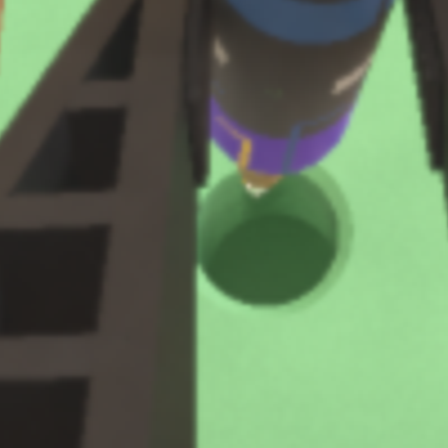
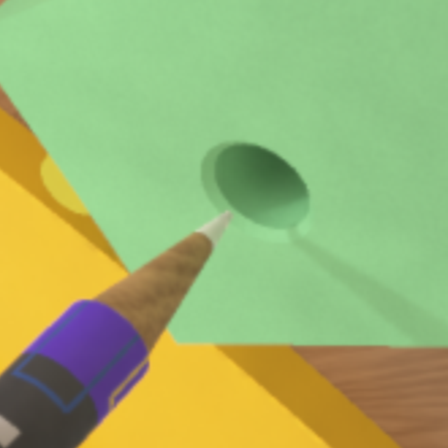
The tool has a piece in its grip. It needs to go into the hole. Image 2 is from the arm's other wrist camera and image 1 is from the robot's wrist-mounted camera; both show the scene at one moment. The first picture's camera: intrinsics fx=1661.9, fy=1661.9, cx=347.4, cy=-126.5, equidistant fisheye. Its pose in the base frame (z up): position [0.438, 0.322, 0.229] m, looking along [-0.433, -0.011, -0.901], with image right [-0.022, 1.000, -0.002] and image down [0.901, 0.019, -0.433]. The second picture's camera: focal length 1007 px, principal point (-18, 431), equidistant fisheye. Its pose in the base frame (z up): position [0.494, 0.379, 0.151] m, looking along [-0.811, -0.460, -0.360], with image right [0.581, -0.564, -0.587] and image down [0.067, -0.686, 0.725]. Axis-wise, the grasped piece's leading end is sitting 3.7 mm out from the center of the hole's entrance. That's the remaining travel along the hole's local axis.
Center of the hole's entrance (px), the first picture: (264, 231)
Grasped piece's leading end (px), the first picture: (255, 188)
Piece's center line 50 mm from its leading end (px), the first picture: (288, 43)
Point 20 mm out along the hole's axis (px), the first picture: (255, 186)
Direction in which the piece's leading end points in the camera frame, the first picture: [-0.11, 0.42, 0.90]
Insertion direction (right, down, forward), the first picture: [0.00, 0.43, 0.90]
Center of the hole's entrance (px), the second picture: (256, 193)
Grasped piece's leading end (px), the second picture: (229, 214)
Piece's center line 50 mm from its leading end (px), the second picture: (33, 416)
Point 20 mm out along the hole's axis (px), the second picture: (195, 275)
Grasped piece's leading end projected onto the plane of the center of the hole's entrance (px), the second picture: (239, 200)
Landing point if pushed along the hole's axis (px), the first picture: (257, 196)
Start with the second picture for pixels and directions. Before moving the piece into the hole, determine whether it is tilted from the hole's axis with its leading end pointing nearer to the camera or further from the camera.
Further
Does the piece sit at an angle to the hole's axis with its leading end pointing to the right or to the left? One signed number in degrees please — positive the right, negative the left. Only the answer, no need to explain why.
5
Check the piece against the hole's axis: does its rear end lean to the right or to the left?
Left
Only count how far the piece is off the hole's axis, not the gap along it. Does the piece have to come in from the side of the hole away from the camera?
Yes
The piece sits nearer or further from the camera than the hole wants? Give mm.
Further, 4.0 mm.
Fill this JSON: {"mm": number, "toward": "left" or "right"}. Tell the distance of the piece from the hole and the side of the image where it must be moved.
{"mm": 1.4, "toward": "right"}
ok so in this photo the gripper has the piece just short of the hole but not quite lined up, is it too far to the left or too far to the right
too far to the left
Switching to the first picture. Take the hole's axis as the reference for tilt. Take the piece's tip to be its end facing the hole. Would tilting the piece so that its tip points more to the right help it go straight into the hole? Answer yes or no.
yes
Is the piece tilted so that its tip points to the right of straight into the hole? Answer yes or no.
no
